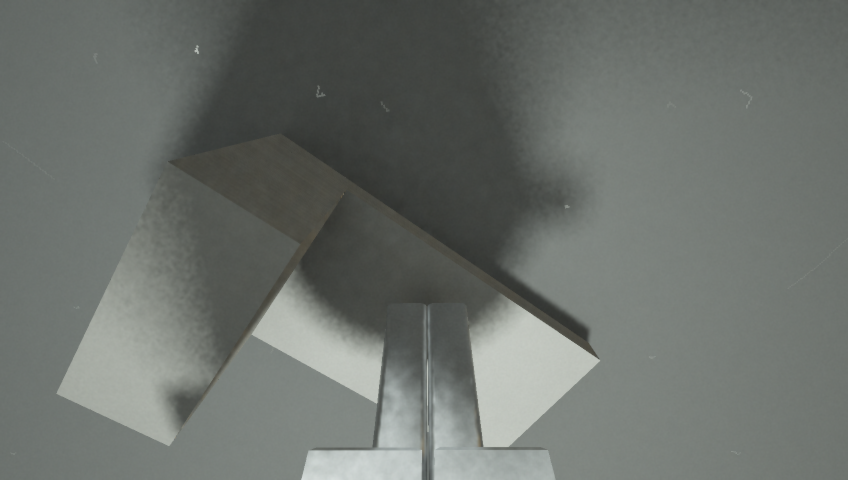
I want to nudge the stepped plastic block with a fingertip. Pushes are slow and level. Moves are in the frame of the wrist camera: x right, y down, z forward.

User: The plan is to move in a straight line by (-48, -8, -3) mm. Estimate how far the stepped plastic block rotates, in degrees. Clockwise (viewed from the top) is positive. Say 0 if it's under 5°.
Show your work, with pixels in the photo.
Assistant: The push goes from (427, 318) to (246, 289).
In the photo, it goes mostly left.
The center of mass is at (330, 303).
The push's line passes through the center of mass.
Pushing left, through the center of mass, slides it with almost no turn.
Answer: 0

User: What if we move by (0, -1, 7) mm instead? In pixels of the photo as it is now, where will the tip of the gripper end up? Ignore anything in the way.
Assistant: (426, 310)

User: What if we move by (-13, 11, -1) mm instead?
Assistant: (379, 358)

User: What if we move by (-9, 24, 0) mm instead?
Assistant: (393, 405)

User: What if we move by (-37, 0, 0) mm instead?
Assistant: (291, 318)

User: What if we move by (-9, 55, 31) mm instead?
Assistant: (400, 456)
